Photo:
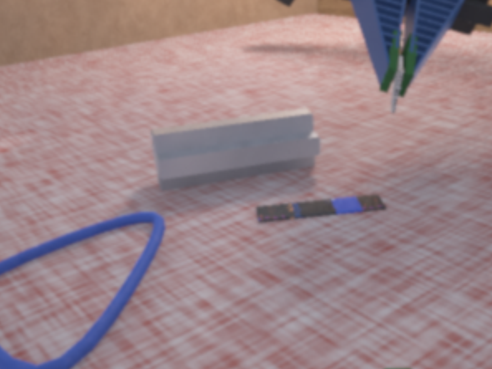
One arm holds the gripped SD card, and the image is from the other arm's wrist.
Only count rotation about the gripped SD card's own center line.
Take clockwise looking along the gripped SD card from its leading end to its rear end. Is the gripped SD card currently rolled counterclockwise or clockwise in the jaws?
Counterclockwise

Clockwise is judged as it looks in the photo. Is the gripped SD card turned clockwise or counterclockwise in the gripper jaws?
Counterclockwise

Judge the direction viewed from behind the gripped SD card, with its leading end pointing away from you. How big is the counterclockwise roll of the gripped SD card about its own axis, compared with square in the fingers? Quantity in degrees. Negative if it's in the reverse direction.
-9

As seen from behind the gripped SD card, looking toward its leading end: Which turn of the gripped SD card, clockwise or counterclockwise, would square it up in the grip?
Counterclockwise
